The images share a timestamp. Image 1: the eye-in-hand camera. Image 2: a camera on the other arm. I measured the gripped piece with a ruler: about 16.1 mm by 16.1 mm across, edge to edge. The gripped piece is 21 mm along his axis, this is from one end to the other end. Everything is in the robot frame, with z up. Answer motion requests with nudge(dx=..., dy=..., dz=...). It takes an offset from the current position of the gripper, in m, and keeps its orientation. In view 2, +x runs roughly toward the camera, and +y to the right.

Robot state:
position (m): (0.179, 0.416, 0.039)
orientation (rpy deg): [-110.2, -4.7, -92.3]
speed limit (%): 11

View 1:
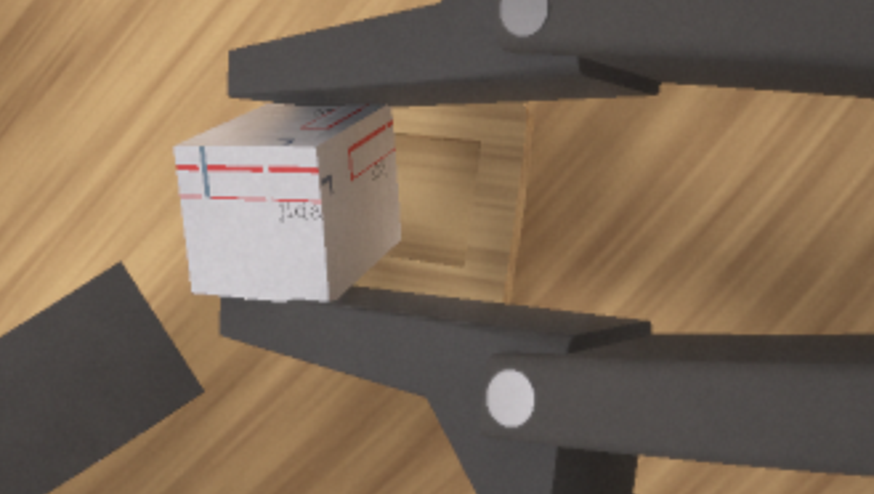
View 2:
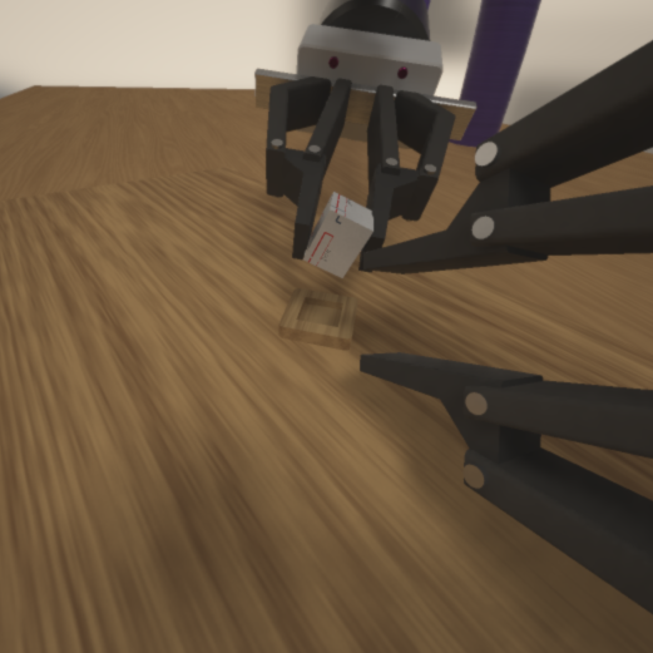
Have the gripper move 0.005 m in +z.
nudge(dx=0.000, dy=0.000, dz=0.005)
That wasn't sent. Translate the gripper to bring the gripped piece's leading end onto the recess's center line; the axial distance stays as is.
nudge(dx=-0.002, dy=0.001, dz=0.000)
